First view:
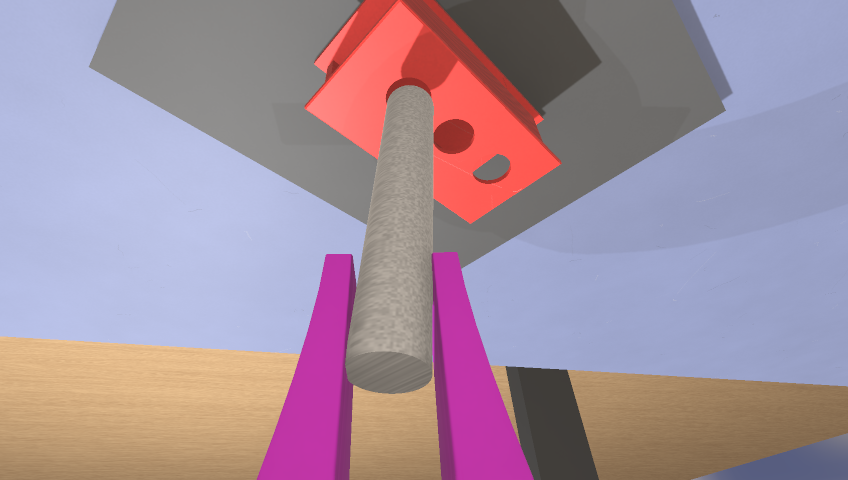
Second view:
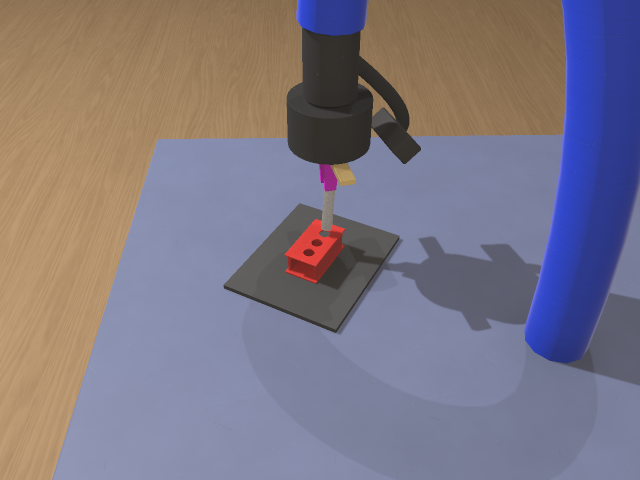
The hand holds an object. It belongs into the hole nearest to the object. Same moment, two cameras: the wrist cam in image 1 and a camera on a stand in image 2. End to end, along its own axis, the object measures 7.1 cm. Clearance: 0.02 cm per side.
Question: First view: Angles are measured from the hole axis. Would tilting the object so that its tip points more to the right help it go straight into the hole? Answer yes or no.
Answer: no
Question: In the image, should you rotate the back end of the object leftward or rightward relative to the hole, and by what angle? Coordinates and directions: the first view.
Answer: Rightward, 4°
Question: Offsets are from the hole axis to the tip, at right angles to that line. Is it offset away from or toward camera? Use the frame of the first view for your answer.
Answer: Toward
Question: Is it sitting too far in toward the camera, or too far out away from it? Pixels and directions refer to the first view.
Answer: Too far in toward the camera
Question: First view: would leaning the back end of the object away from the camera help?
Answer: yes
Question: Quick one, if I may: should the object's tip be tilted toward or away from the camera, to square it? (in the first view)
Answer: Toward
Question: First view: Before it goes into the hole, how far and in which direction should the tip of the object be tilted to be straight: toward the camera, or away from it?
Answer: 5° toward the camera
